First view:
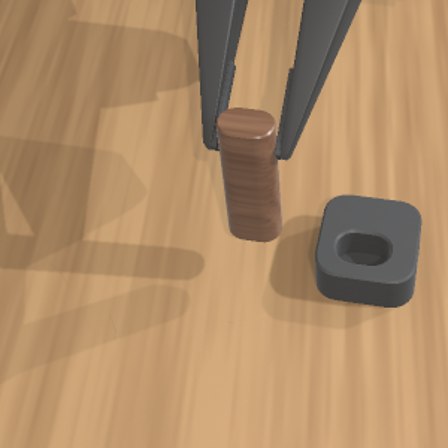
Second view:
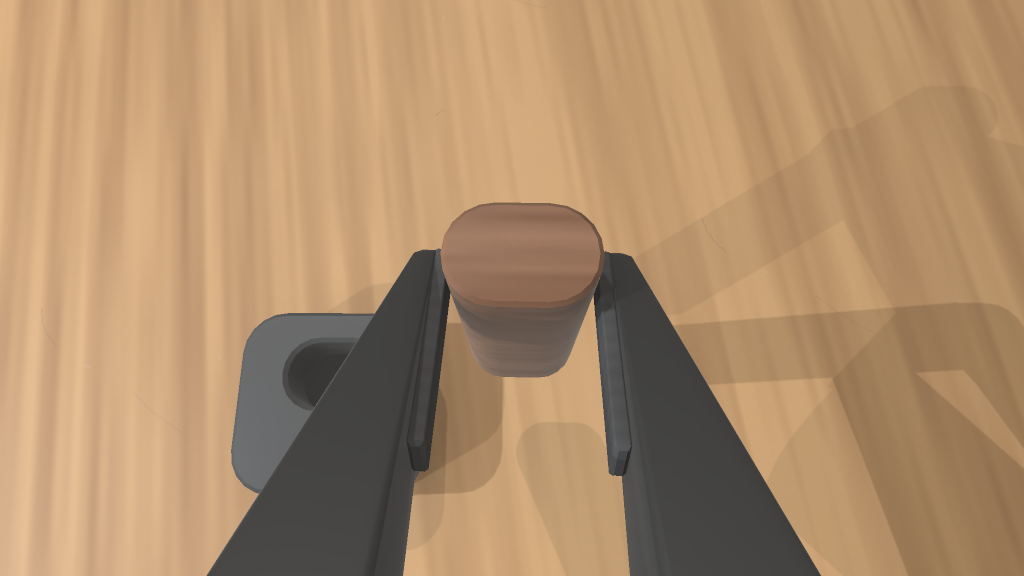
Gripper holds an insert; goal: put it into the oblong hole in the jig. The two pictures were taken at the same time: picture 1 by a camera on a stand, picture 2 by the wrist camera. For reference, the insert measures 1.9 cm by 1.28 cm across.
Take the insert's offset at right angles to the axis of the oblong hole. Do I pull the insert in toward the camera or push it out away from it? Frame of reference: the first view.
Pull it in toward the camera, 4 mm.
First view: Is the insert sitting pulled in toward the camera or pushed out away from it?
Pushed out away from the camera, 4 mm.
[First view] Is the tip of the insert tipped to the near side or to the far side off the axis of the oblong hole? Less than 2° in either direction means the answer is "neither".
neither
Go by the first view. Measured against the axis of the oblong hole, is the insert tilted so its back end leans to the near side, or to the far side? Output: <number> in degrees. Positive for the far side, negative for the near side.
0.8
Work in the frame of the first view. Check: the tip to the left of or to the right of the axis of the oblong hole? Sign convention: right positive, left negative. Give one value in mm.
-38
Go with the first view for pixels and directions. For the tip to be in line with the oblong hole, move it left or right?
Right
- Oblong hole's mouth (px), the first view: [363, 247]
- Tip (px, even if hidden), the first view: [255, 227]
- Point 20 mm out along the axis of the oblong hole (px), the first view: [363, 212]
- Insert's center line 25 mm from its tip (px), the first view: [251, 180]
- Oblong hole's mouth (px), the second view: [334, 373]
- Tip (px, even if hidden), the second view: [521, 344]
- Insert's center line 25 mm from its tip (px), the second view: [521, 312]
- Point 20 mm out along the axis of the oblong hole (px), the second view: [304, 354]
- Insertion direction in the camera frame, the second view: [0.01, 0.29, 0.96]
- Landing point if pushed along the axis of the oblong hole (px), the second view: [521, 354]
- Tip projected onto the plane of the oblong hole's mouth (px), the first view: [257, 243]
